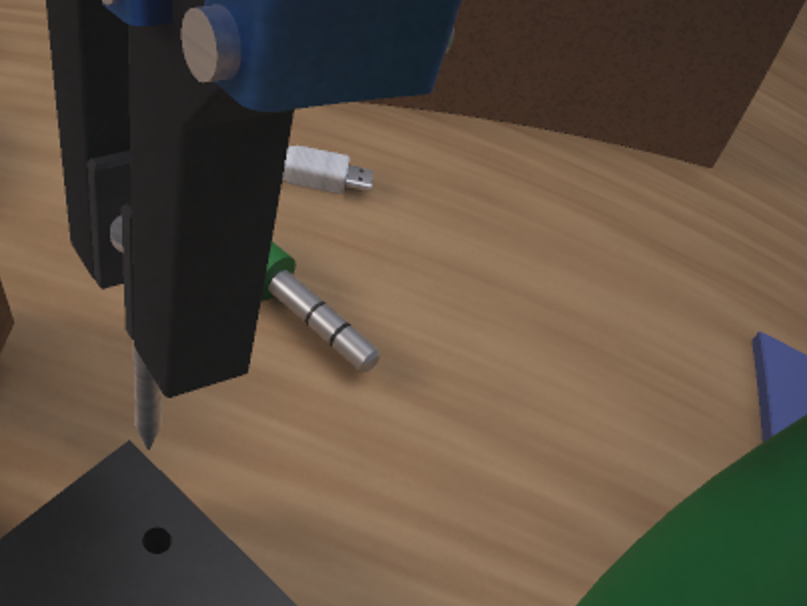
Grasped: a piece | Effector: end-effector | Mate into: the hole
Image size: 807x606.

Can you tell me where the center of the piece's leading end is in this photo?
(148, 448)
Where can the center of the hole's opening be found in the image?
(157, 540)
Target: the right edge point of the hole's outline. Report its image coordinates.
(171, 539)
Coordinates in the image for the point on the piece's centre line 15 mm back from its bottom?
(148, 375)
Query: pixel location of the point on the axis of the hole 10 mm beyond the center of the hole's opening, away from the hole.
(156, 513)
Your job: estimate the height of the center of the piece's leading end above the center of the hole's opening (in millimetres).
17.3 mm
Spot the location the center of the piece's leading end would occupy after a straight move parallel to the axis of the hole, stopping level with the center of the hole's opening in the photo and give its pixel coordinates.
(151, 502)
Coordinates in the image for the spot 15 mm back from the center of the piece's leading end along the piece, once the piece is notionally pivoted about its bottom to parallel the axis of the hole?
(145, 388)
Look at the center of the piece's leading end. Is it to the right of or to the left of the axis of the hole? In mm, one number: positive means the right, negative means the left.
-0.7
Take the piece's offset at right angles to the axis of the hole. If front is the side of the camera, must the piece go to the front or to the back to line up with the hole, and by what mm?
To the front, 6.8 mm.
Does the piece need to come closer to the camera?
Yes.
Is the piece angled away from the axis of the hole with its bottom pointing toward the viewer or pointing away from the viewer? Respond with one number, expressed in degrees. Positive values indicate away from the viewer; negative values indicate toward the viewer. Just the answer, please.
-8
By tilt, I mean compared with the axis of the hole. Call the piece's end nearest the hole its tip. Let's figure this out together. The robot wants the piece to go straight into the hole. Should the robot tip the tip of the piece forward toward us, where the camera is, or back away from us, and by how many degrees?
Back away from us, 8 degrees.
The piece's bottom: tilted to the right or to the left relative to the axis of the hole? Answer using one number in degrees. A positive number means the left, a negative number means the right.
1
